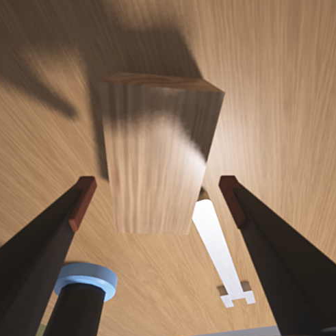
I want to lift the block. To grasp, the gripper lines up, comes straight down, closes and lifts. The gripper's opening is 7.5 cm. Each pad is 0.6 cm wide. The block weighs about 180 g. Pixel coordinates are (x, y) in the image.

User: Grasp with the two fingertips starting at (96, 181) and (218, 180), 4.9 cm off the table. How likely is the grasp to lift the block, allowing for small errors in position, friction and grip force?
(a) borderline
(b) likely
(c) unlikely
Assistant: c
